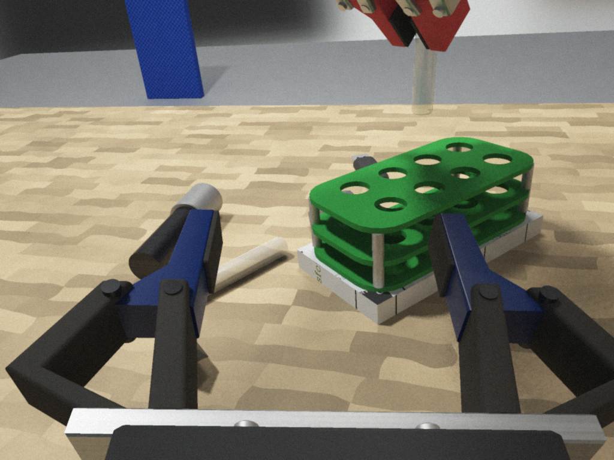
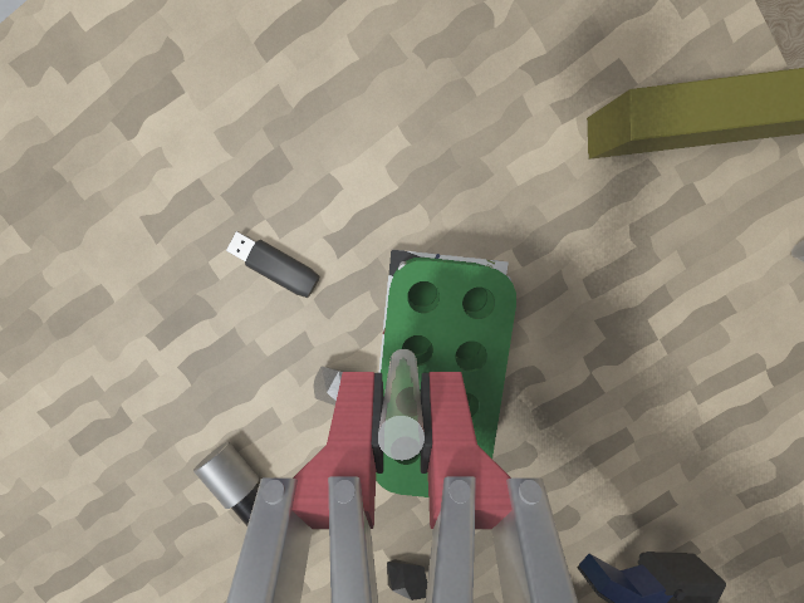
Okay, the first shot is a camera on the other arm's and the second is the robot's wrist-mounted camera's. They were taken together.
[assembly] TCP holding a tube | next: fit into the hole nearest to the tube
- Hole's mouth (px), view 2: [417, 350]
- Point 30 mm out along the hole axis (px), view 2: [419, 373]
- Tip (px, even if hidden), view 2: [403, 361]
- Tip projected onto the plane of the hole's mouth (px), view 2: [403, 345]
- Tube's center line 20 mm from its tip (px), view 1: [424, 72]
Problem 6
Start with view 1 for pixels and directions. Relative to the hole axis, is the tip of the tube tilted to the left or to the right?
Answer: Left
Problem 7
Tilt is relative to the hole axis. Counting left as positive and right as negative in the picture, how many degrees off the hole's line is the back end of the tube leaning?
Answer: -2°
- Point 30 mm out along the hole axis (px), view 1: [429, 102]
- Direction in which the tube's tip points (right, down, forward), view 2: [0.01, -0.11, 0.99]
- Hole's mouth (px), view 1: [427, 159]
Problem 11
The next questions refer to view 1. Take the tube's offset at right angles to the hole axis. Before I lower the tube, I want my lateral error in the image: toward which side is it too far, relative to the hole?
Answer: The left.
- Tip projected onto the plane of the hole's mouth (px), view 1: [420, 155]
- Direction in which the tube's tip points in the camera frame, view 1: [0.04, 0.88, 0.46]
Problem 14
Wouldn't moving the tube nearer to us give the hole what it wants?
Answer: Yes
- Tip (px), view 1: [422, 112]
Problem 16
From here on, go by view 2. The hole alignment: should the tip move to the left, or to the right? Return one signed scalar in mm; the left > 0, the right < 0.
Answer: -6.0
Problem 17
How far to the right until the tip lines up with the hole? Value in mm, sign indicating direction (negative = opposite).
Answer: +6.0
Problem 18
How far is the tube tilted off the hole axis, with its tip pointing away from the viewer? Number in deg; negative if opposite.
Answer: +3
